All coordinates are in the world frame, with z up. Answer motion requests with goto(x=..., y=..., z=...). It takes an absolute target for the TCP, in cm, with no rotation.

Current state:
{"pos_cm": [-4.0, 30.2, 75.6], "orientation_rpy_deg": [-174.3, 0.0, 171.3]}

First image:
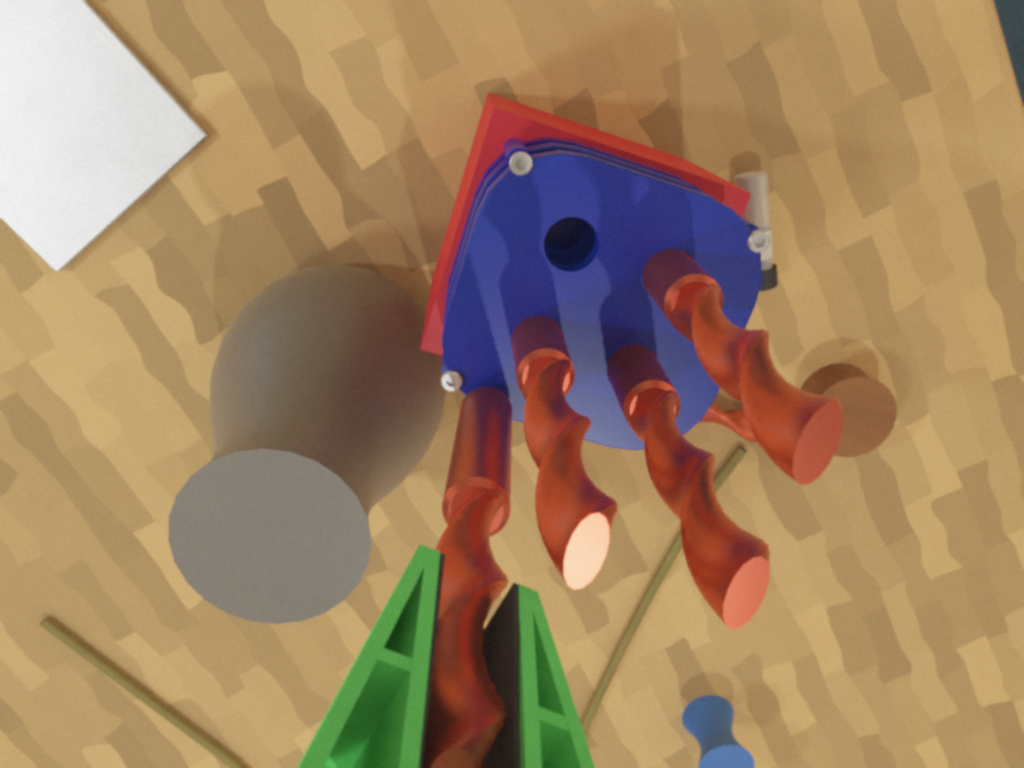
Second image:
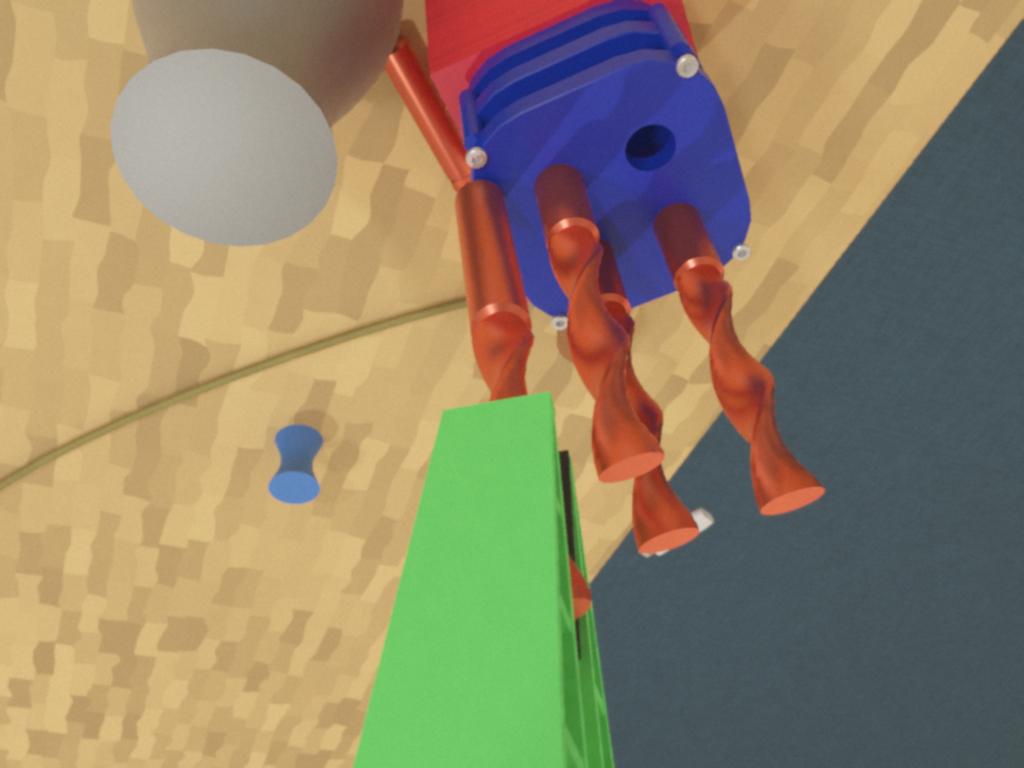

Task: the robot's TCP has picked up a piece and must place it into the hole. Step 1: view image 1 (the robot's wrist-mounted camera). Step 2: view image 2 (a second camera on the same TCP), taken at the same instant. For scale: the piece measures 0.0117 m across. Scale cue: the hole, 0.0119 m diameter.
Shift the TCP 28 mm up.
goto(x=-4.0, y=30.2, z=78.4)

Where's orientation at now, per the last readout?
[-174.3, 0.0, 171.3]
